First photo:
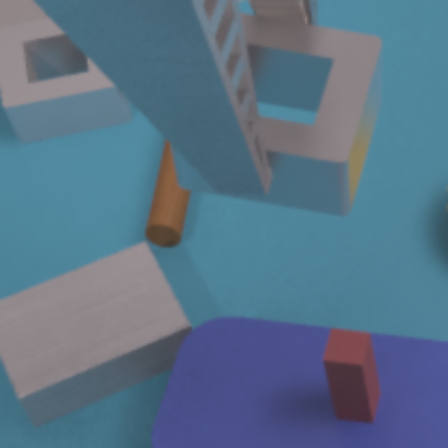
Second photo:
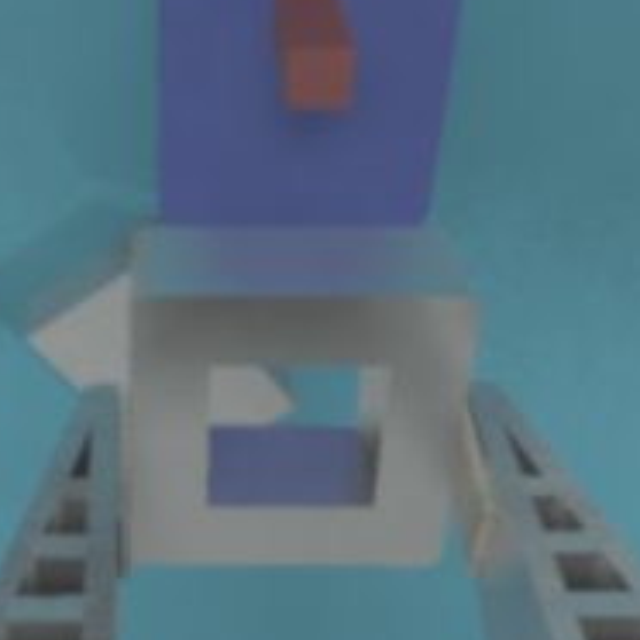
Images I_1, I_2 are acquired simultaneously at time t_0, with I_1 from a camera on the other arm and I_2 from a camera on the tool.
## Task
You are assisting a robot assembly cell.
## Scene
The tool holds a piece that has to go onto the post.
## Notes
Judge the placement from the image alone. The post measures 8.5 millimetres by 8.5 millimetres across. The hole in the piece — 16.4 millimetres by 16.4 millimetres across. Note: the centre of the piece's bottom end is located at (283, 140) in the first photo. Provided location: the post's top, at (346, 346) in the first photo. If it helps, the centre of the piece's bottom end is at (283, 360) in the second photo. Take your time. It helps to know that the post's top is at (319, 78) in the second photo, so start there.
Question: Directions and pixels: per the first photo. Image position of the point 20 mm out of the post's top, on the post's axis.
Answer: (334, 287)

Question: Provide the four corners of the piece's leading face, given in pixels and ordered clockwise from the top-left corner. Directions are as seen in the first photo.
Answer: (221, 66), (383, 94), (348, 218), (175, 188)

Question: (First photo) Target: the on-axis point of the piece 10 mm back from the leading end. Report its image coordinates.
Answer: (279, 99)

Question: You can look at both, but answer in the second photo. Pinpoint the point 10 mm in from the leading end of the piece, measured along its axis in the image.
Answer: (291, 416)

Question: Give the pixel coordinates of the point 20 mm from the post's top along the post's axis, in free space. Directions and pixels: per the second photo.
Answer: (338, 152)

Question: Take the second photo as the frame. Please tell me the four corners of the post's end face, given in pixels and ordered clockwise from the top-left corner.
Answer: (289, 48), (354, 48), (348, 108), (284, 108)

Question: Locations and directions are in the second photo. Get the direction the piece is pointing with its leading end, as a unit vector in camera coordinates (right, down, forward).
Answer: [0.00, -0.54, 0.84]

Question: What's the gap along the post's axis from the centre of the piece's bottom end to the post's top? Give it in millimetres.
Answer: 50.6 mm

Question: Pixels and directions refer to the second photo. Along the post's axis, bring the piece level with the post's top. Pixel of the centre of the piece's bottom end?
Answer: (249, 131)

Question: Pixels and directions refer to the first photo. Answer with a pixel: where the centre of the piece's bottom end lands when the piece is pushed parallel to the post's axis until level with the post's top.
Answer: (320, 309)

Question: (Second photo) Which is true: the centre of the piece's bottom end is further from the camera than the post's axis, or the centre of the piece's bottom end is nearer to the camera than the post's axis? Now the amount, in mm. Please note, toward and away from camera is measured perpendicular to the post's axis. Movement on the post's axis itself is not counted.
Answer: further, 5.3 mm

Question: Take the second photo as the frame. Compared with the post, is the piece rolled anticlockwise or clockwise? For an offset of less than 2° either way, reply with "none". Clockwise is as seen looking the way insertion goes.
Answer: none

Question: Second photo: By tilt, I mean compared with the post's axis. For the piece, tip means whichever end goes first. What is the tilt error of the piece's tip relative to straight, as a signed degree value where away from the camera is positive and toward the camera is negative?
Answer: +5°

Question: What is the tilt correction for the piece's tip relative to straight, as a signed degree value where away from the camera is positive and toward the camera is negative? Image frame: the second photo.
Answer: -5°

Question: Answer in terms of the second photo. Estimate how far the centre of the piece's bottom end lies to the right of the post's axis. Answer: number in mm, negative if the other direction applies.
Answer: -10.4

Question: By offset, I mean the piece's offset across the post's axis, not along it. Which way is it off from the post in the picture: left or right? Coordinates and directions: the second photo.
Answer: Left
